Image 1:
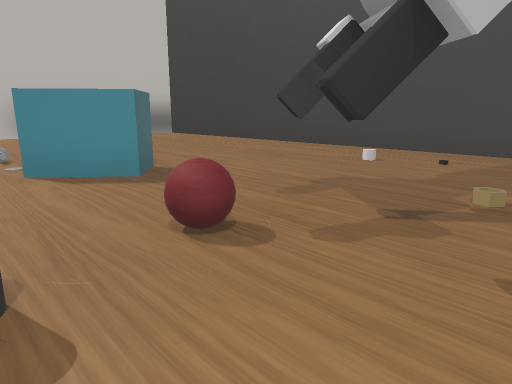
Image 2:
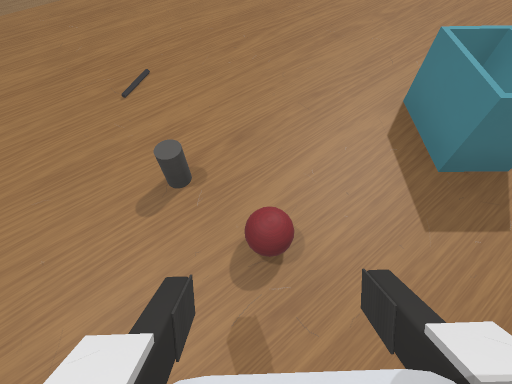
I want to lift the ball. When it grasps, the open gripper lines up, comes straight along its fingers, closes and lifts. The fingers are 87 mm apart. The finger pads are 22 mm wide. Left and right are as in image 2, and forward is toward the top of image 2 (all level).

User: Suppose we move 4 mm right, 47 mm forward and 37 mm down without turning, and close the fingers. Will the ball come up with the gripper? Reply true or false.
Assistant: false

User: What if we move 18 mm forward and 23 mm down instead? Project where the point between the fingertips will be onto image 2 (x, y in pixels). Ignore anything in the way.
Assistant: (273, 271)

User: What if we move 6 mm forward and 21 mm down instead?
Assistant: (275, 290)
